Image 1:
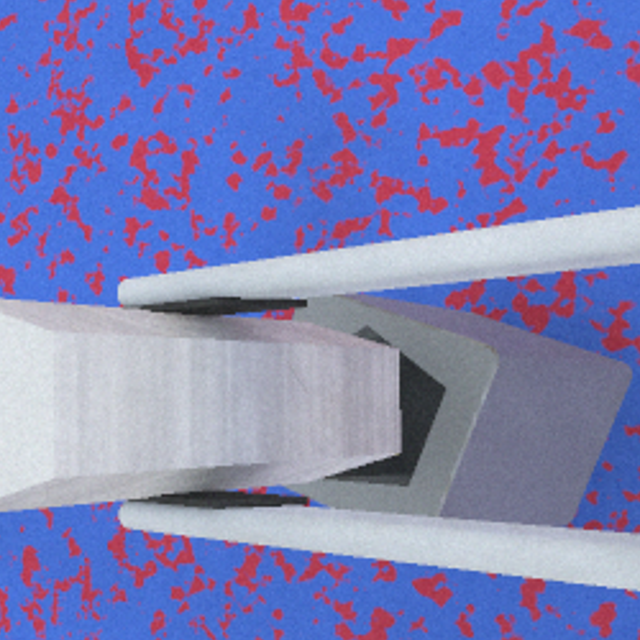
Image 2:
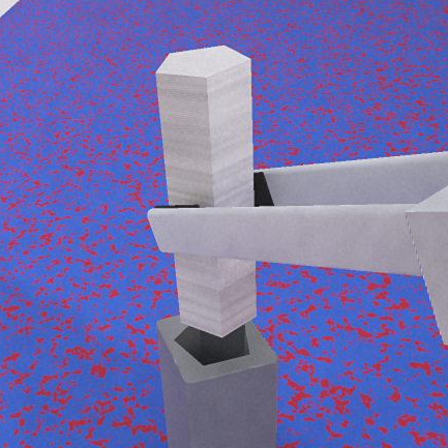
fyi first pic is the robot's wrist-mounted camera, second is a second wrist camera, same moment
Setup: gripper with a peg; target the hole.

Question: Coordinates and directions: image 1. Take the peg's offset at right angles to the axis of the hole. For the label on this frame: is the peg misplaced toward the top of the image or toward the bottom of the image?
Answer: Top

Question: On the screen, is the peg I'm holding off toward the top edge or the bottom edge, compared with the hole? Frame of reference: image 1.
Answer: top

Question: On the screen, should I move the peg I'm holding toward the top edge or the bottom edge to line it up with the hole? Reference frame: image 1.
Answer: bottom

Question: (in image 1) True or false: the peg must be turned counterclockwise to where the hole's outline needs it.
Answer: False

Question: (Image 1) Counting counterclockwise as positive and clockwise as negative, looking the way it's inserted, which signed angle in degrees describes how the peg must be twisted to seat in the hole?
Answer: -21°
